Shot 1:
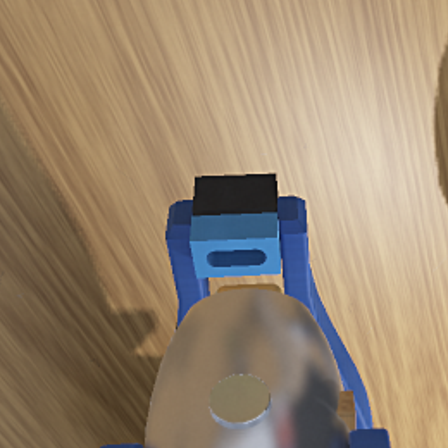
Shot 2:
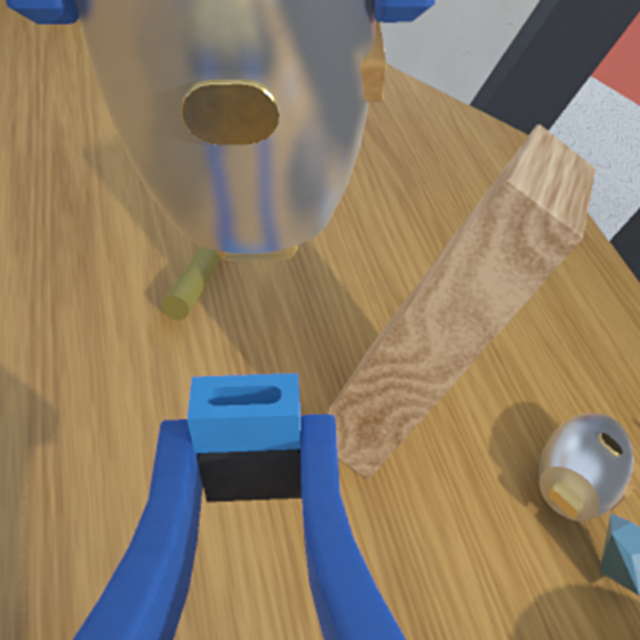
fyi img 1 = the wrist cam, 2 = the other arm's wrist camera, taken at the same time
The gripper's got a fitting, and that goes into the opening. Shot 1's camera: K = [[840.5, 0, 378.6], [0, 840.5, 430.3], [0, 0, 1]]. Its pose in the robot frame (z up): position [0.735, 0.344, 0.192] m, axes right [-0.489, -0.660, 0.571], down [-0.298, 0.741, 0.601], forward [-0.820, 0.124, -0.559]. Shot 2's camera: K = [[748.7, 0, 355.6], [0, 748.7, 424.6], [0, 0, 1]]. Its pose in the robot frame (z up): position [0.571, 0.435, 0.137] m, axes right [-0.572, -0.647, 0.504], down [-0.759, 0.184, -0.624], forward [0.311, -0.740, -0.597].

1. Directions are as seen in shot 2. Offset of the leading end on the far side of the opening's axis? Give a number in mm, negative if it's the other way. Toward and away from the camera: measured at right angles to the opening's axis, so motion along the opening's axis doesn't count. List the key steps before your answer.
Shot 2: leading end at (257, 251), opening at (244, 395)
Shot 1: leading end at (249, 291), opening at (236, 258)
Let g be the gap along the axis, d the offset away from shot 2's camera, and s the offset to the right in shot 2
s ≈ 4.5 mm
In shot 2 it looks 20.4 mm out along the axis: 0.69 g + 0.72 d - 0.02 s = 20.4
In shot 1 it looks 5.5 mm out along the axis: 0.62 g - 0.76 d - 0.19 s = 5.5
Solving: g = 20.8 mm, d = 8.6 mm
=> 8.6
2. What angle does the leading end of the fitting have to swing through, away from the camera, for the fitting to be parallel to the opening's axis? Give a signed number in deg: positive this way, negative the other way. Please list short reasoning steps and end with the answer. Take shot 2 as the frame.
If it were straight, the fitting would be seen about 54° from end-on
It's seen about 48° from end-on
Its rear end leans 54 - 48 = 6° closer to the camera, so its leading end points farther from the camera
=> -6
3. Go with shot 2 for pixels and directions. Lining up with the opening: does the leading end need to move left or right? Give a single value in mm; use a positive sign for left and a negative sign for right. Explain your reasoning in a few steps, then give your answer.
Leading end at (257, 251), opening at (244, 395)
Gap along the axis ≈ 20.7 mm
Pushed straight in, it lands at (267, 355)
Its miss has a component of 28.2 px right
Scale that way ≈ 6.23 px/mm
Offset = 28.2 / 6.23 = 4.5 mm
=> 4.5
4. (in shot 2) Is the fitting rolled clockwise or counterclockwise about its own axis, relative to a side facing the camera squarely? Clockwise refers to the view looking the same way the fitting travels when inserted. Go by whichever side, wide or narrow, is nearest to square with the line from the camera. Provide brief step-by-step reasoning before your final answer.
Across its leading end, its midline runs from (219, 252) to (295, 250)
Square to the camera, that would run from (219, 255) to (295, 248)
So it's rolled about 5° clockwise
=> clockwise
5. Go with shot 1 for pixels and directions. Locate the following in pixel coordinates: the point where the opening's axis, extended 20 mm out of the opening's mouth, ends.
(234, 327)
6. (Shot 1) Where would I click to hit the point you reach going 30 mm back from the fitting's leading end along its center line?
(249, 433)
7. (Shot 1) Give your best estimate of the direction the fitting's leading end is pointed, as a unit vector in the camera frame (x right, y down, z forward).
[-0.09, -0.83, 0.55]
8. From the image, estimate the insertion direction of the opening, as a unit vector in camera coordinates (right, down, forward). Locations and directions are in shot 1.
[-0.09, -0.76, 0.64]
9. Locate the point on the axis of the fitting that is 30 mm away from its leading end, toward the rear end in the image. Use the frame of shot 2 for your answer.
(234, 48)
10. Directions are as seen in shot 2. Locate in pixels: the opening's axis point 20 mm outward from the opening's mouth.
(230, 296)
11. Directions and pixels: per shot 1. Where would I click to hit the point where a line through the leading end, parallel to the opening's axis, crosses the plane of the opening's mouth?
(249, 219)
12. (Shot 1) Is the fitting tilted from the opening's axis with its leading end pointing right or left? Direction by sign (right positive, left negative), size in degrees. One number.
-1
